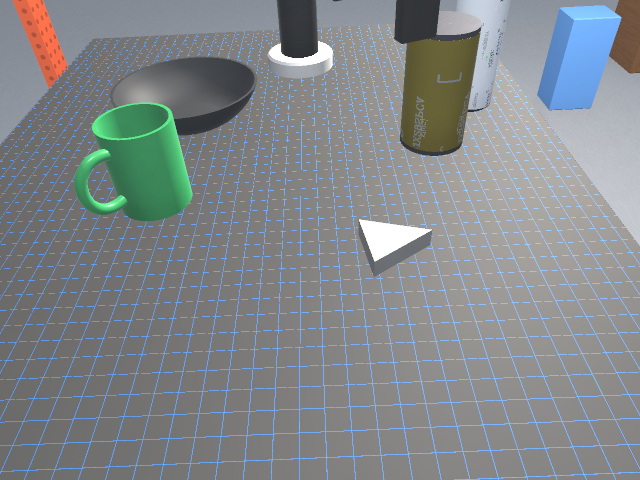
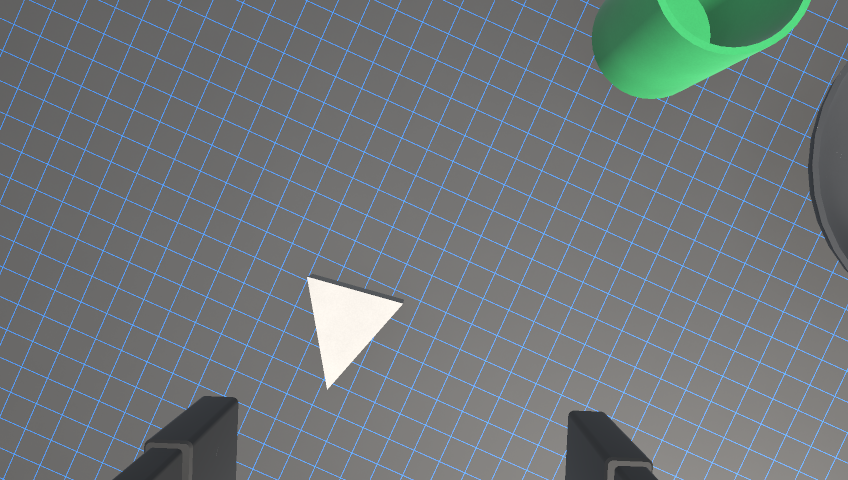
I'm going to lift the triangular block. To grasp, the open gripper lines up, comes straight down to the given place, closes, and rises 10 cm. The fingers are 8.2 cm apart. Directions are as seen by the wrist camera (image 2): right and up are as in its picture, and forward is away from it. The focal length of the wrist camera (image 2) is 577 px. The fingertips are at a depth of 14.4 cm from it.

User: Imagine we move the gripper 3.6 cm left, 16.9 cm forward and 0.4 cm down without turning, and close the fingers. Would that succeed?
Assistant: Yes
